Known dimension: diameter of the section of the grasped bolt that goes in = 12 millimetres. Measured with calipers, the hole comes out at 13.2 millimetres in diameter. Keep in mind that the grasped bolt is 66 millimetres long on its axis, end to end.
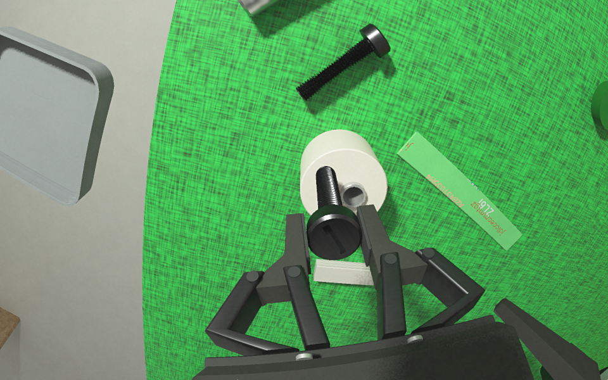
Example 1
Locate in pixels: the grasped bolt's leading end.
[325, 175]
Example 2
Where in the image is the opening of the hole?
[353, 196]
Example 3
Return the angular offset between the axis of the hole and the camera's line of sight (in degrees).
28
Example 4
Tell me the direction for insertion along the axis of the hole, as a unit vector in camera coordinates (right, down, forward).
[0.00, -0.45, 0.89]
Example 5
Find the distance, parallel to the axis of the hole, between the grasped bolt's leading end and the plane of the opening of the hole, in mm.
10.7 mm
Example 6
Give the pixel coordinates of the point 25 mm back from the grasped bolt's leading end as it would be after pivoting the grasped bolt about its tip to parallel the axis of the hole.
[328, 194]
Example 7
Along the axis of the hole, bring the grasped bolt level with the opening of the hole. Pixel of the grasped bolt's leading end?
[324, 168]
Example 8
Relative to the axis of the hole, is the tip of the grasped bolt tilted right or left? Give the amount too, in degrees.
0°
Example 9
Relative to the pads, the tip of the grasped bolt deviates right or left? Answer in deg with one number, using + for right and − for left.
4
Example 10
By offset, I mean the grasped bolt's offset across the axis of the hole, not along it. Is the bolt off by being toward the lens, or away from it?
Toward the lens, 23.1 mm.
